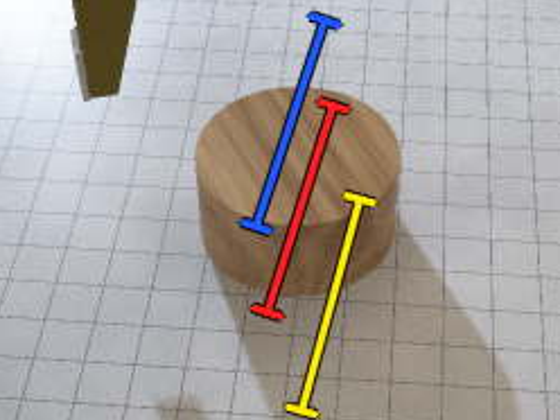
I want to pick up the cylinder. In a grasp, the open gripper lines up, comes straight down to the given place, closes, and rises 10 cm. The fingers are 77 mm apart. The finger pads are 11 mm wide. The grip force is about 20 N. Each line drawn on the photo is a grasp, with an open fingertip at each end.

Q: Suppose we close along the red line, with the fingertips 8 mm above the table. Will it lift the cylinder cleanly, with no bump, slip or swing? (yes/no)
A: yes
